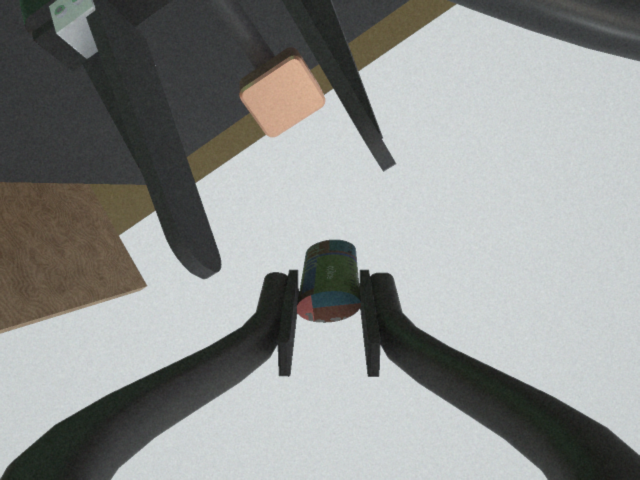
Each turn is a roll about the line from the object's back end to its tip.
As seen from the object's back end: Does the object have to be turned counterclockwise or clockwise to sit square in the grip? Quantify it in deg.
clockwise, 7°

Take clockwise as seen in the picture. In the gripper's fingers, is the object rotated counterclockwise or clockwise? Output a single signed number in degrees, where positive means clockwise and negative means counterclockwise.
-7

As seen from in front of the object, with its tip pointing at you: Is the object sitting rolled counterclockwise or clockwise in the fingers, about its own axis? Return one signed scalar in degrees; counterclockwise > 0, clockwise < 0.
-7
